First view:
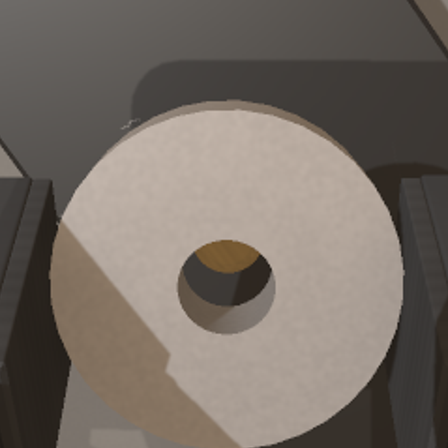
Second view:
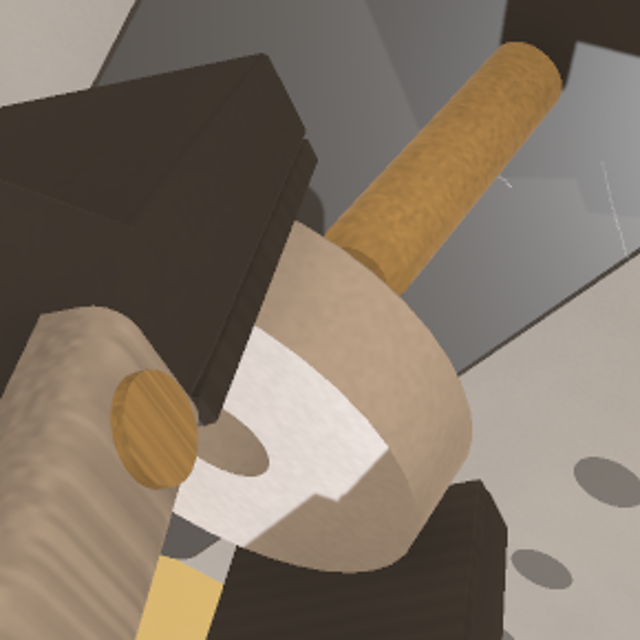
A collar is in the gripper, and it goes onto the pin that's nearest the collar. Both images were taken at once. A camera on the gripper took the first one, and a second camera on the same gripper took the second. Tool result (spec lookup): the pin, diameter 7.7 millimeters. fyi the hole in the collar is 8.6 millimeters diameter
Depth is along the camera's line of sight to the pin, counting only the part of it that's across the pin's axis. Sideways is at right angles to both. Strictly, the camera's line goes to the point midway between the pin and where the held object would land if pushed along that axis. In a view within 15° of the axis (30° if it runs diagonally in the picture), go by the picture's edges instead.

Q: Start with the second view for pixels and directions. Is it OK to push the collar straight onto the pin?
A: Yes. It's lined up and straight, so push it straight on.
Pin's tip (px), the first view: x=227, y=240
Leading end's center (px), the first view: x=227, y=263
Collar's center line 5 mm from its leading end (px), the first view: x=226, y=277
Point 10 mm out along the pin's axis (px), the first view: x=226, y=265
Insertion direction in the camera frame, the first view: [0.04, -0.18, 0.98]
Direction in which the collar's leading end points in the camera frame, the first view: [0.04, -0.18, 0.98]
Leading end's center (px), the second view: x=283, y=354
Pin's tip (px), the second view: x=357, y=271
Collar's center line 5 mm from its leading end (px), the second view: x=242, y=401
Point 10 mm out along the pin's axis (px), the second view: x=285, y=355
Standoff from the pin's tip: 10 mm
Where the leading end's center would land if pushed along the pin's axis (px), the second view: x=356, y=271
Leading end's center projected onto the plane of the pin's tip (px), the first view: x=228, y=239
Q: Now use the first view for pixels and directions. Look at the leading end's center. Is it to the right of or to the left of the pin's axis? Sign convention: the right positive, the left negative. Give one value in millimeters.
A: 0
